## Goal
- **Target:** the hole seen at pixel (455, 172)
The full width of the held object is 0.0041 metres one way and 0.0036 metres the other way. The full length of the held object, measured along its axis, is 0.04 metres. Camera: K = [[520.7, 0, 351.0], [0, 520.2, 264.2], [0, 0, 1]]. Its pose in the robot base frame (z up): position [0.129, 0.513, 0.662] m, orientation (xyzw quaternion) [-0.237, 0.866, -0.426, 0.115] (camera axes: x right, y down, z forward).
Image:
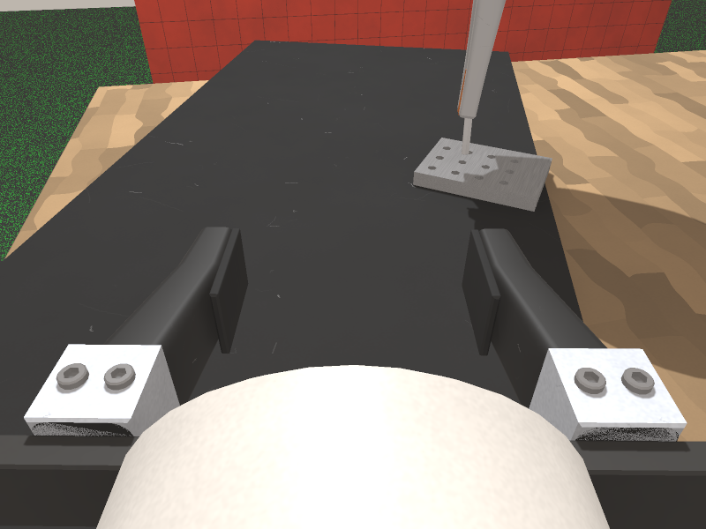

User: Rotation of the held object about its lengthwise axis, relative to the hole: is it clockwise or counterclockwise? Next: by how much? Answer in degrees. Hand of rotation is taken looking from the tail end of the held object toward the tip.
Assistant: Can't tell exactly from this view: probably between 1° clockwise and 56° counterclockwise. I'd look again from closer, or from another side.

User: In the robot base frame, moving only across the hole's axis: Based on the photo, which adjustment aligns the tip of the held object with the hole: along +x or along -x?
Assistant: +x

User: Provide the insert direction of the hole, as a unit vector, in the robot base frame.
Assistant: [0.00, 0.00, -1.00]

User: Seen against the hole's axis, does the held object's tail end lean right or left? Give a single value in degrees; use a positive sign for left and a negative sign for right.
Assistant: 3

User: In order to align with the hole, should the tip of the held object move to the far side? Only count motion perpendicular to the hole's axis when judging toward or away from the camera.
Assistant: no

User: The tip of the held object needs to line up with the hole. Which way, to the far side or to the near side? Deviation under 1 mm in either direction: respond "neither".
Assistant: near side

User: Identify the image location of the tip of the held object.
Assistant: (465,153)

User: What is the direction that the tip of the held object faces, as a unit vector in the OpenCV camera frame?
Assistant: [0.06, 0.75, 0.66]

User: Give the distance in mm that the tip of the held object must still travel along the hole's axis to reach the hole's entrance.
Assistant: 10.0 mm

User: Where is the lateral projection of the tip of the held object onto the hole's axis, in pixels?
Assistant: (457,154)

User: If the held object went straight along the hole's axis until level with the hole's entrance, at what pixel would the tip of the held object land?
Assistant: (462,171)
